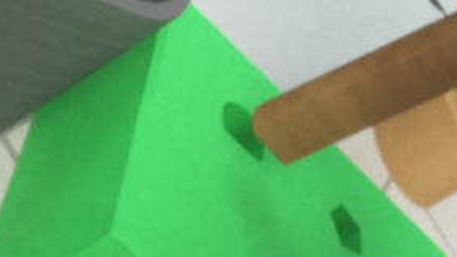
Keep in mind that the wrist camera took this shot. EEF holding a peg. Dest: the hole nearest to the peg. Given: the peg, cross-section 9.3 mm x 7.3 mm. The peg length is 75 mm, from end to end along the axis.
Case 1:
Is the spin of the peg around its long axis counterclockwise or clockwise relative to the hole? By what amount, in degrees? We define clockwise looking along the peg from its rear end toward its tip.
0°
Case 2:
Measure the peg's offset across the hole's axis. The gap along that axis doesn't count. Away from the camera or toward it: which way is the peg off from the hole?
toward
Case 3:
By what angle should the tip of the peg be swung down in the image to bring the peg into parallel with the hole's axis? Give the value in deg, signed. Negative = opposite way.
6
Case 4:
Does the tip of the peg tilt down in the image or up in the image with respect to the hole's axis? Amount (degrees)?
up, 6°
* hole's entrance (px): (244, 132)
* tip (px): (268, 136)
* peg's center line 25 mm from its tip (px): (419, 66)
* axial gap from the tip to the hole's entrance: 7 mm
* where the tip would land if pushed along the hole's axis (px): (228, 161)
